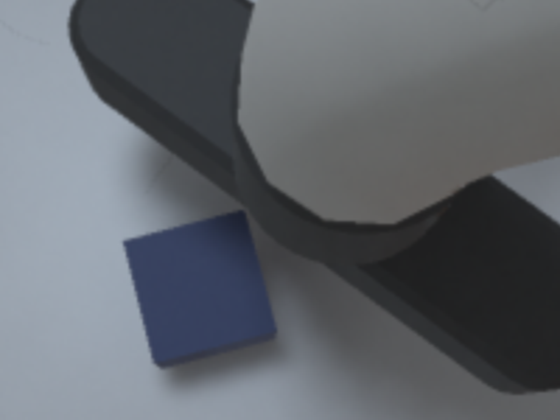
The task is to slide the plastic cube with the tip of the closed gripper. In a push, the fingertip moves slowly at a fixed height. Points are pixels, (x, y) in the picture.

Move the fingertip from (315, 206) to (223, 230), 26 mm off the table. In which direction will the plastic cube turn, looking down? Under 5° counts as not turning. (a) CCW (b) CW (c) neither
a

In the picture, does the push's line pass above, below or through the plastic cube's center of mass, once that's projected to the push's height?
Above it

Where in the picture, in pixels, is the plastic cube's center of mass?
(201, 292)

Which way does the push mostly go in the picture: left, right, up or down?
left
